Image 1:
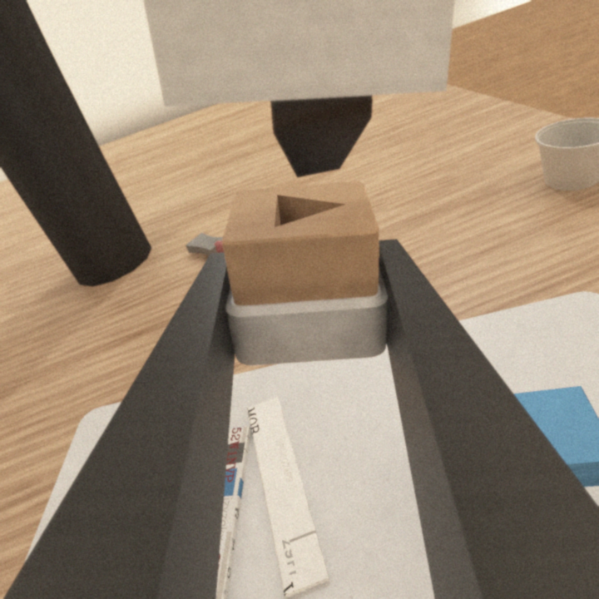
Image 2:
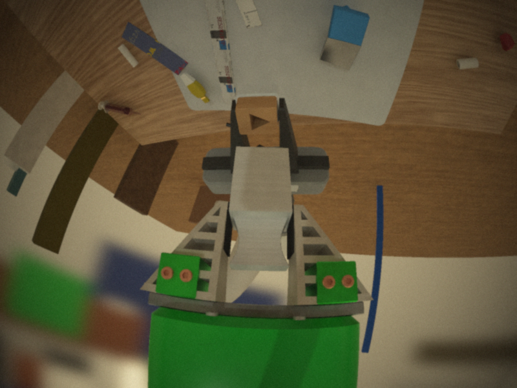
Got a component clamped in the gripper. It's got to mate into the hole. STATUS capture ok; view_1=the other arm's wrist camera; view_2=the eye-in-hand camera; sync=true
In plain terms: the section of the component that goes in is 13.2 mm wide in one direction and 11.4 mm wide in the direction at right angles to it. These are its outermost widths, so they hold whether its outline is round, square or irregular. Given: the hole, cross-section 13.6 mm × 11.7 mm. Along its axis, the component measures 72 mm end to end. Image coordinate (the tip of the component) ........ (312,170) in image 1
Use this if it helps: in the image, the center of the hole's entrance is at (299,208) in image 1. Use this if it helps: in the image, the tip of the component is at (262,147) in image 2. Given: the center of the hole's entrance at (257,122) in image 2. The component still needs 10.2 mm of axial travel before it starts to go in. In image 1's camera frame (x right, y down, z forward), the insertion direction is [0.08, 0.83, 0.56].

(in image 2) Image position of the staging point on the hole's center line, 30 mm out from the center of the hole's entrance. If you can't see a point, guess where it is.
(254,162)
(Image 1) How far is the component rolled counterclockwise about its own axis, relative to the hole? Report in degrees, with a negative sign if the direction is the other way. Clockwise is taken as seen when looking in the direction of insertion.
-5
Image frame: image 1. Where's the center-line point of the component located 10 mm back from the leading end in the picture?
(308,87)
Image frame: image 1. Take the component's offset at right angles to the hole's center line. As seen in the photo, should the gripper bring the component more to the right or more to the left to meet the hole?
It should bring it more to the left.
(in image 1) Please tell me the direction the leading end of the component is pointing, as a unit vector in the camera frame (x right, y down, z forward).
[0.06, 0.85, 0.52]
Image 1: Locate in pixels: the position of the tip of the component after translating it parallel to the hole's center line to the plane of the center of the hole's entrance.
(317,239)
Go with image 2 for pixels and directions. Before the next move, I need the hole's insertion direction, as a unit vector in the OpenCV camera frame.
[0.04, -0.88, 0.47]
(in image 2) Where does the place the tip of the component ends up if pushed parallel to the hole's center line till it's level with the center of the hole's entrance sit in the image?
(262,135)
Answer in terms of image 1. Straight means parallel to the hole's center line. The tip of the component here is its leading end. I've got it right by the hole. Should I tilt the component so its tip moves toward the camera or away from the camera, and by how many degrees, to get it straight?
Tip away from the camera, 3°
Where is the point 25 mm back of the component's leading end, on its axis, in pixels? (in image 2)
(261,181)
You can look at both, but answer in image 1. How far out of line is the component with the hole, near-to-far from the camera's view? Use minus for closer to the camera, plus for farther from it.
-12.0 mm
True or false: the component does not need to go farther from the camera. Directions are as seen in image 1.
False
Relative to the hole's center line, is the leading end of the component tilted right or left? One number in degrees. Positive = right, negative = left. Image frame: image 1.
-1
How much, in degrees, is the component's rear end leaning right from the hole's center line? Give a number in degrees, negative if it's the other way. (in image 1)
1
